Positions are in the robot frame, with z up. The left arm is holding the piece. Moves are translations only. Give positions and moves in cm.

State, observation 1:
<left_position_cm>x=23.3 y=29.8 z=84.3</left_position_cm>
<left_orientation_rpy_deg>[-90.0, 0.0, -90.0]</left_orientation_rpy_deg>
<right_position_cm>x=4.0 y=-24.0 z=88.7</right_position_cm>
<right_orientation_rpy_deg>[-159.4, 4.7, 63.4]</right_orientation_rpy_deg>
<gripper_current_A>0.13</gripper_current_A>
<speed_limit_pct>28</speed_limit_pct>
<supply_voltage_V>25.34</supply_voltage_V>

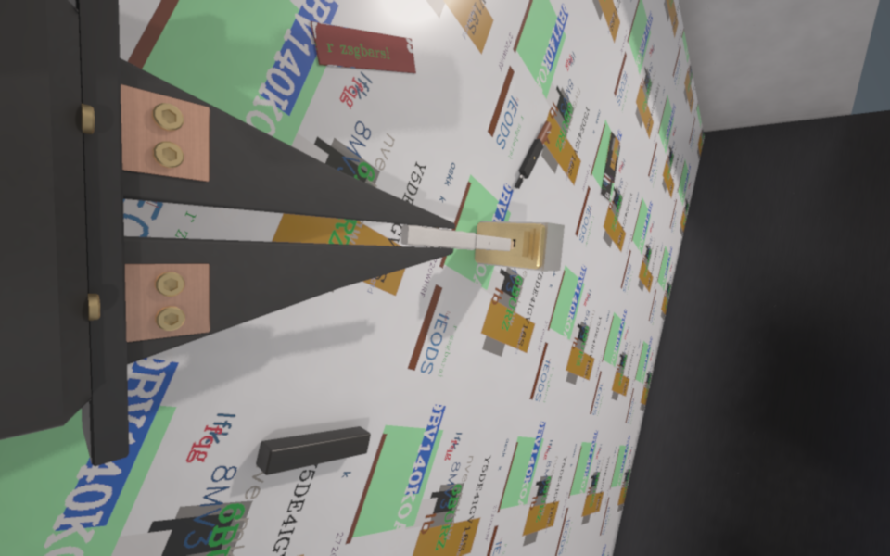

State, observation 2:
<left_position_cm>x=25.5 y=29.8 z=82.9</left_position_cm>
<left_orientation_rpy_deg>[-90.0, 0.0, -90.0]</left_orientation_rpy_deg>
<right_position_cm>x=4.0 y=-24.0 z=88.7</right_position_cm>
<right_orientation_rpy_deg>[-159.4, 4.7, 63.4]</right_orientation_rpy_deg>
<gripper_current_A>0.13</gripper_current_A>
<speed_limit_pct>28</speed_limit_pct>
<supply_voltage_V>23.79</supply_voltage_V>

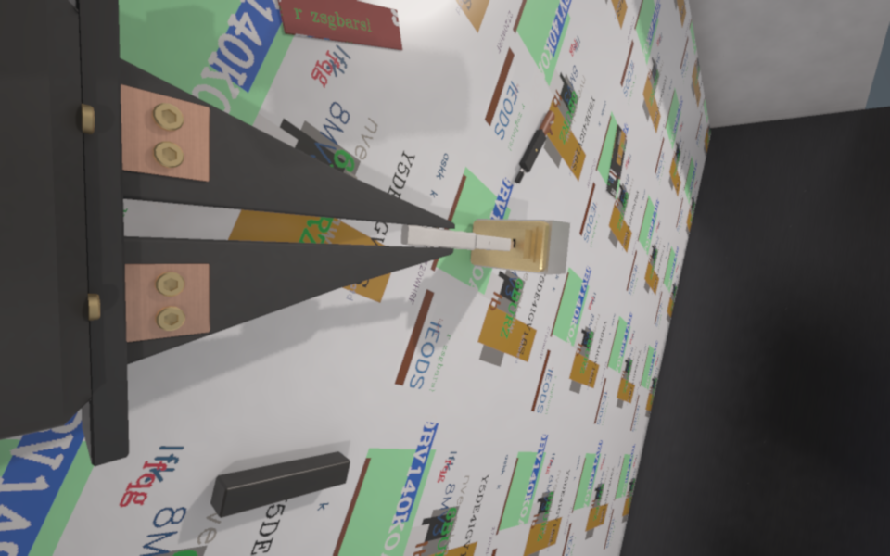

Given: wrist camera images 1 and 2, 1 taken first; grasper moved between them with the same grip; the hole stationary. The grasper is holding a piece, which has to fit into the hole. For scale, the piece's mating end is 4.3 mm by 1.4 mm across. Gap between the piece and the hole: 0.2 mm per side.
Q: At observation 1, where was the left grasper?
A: x=23.3 y=29.8 z=84.3

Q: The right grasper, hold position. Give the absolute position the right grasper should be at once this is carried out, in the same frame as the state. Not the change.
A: x=4.0 y=-24.0 z=88.7
